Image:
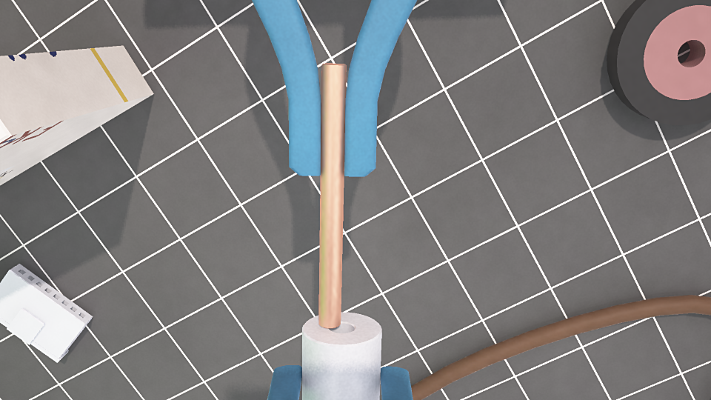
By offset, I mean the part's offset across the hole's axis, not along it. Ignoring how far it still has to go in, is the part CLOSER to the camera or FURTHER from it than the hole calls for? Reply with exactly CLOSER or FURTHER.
FURTHER
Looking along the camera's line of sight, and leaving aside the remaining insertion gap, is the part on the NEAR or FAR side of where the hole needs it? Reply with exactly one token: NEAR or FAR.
FAR
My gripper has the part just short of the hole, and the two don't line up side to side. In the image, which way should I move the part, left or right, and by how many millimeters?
Right, 3 mm
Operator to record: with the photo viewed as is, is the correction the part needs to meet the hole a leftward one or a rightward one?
Rightward
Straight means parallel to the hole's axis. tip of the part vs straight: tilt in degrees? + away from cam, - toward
+2.1°
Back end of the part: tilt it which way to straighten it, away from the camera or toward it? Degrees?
Away from the camera, 2.1°
